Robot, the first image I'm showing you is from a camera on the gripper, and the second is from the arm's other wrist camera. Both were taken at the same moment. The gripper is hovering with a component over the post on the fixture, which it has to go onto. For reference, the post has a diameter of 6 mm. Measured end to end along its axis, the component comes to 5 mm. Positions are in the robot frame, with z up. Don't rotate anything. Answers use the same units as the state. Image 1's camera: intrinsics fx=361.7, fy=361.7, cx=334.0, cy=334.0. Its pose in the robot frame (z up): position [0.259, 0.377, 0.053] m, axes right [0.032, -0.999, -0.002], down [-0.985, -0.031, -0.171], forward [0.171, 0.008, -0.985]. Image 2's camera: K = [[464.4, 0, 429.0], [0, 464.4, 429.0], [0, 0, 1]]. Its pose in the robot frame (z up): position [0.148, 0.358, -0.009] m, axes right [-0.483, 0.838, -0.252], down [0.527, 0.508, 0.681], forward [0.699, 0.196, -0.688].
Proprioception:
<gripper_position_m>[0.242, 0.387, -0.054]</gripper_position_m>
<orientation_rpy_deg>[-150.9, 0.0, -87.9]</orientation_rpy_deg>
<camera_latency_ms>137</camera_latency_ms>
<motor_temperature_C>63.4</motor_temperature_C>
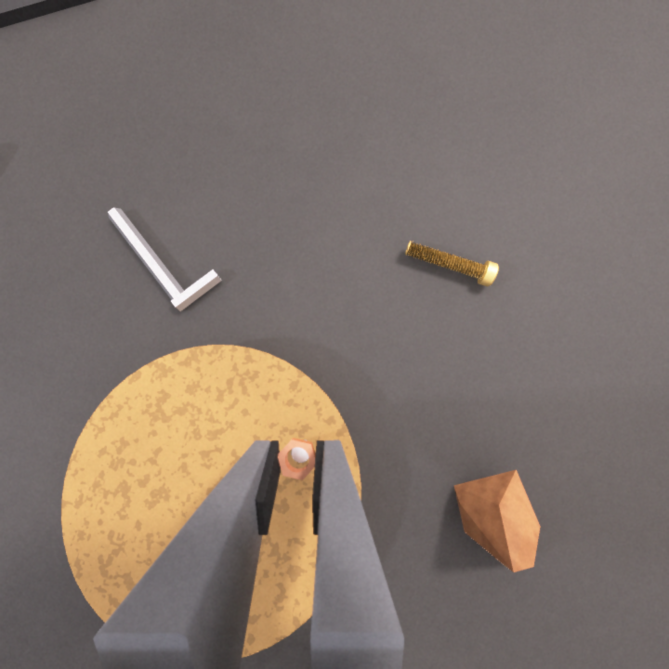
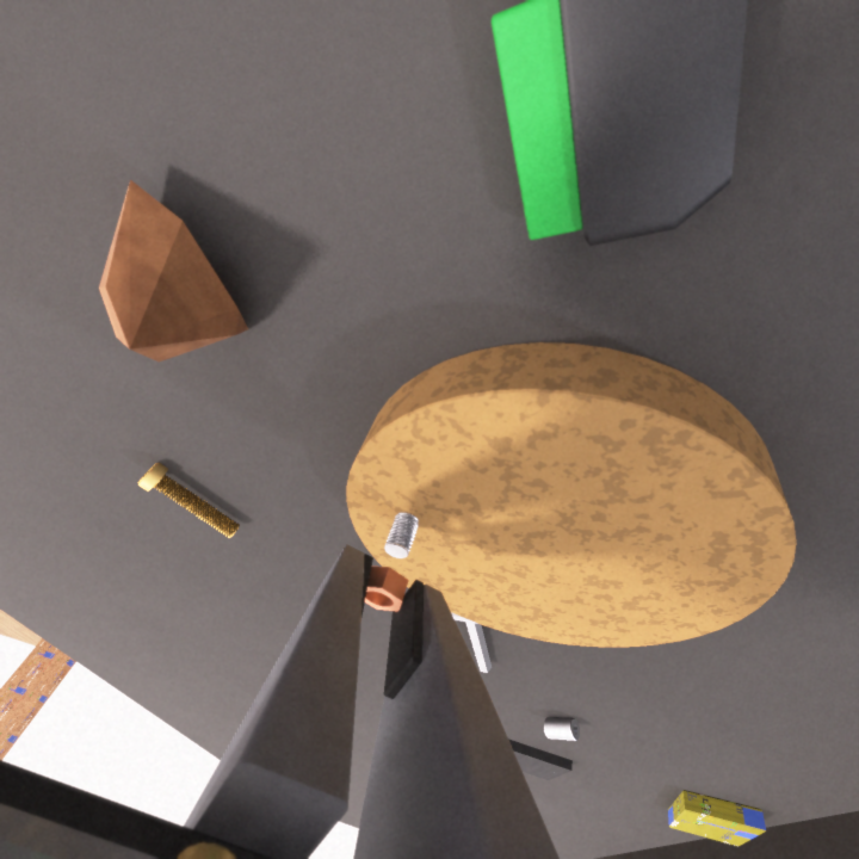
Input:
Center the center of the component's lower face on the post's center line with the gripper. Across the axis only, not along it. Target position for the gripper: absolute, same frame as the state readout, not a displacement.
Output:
[0.242, 0.387, -0.054]

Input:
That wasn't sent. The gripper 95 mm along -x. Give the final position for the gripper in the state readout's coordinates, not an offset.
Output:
[0.147, 0.387, -0.054]
